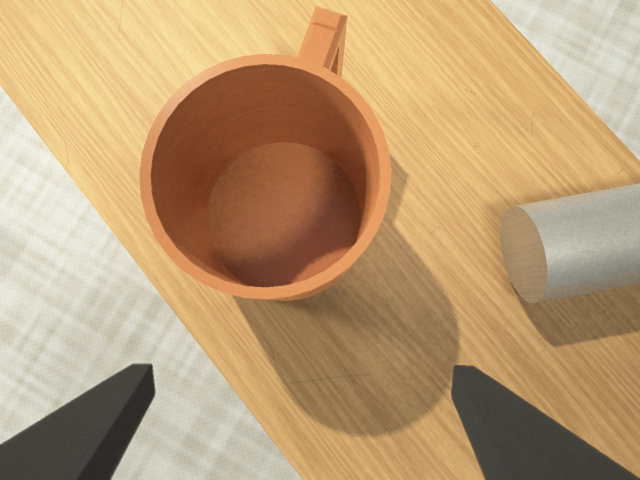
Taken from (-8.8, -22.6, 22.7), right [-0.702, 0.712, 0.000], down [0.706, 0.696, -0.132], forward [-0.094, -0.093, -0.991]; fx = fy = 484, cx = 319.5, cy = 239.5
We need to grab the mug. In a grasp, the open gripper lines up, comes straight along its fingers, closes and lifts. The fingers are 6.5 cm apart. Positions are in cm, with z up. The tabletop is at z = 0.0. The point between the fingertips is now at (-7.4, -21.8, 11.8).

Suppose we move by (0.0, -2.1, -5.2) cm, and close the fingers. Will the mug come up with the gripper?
No

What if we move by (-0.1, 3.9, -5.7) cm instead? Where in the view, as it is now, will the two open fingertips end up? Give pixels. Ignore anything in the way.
(295, 434) and (493, 435)
